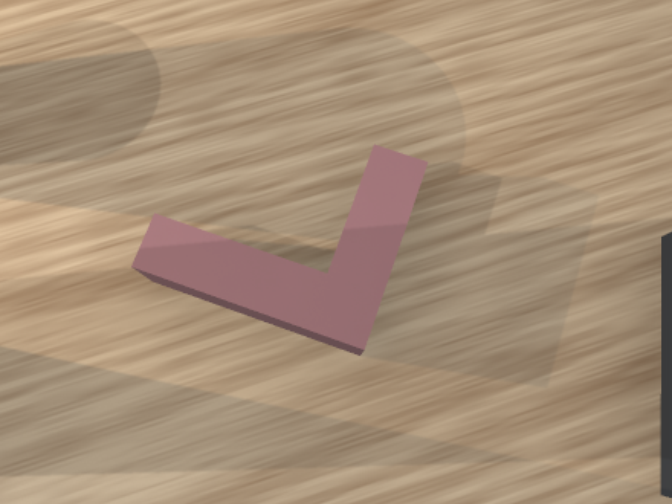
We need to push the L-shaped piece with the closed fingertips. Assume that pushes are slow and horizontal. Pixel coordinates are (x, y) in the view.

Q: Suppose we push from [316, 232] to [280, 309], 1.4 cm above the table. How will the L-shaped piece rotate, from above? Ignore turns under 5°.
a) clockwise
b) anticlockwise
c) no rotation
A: c
